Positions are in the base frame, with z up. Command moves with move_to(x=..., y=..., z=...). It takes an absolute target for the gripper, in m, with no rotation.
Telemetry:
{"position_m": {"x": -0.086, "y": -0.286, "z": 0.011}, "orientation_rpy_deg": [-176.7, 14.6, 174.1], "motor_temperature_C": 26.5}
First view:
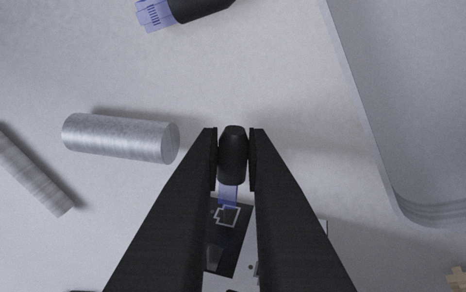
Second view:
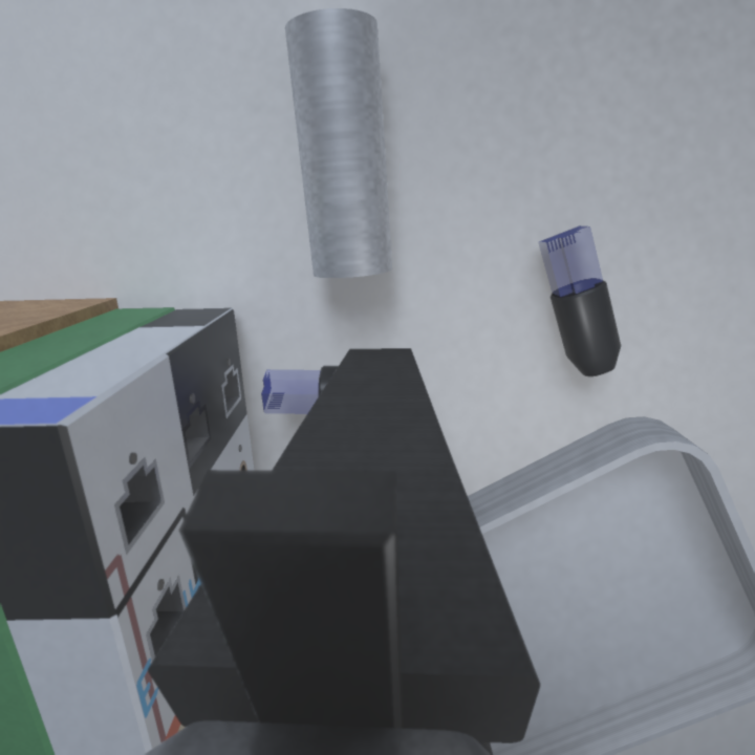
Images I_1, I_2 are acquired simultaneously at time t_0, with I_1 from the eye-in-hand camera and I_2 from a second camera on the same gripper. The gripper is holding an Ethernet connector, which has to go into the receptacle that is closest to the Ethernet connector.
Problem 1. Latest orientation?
[-176.7, 14.6, 174.1]
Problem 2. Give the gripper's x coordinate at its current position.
-0.086
